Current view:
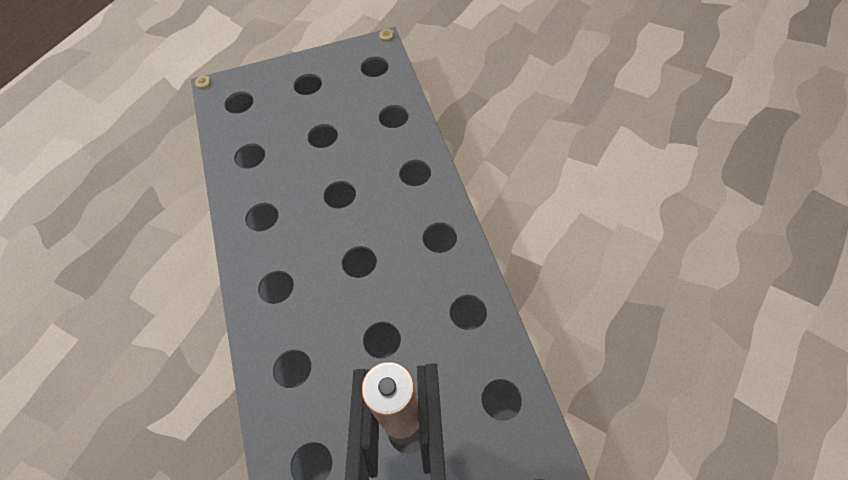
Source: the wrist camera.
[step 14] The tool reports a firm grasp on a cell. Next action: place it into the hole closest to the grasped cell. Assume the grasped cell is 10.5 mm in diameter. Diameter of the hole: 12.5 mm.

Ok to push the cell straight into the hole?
Yes. It's lined up and straight, so push it straight in.

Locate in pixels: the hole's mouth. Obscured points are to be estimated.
[408, 431]

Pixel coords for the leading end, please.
[404, 424]

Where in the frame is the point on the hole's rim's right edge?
[429, 431]

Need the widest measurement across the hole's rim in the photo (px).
44

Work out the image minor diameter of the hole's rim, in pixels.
41

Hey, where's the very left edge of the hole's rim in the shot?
[387, 431]

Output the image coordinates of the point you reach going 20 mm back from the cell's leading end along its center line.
[398, 410]

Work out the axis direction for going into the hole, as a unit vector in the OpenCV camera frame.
[0.05, 0.47, 0.88]

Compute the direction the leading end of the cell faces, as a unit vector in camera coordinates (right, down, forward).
[0.05, 0.47, 0.88]

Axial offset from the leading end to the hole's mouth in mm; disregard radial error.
Hard to tell from nearly end-on: about 1 to 19 mm. A side view would settle it.

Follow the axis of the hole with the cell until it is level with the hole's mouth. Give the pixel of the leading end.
[408, 433]

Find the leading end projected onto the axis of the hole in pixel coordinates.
[404, 422]

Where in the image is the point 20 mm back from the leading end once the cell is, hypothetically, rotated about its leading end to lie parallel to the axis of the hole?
[398, 410]
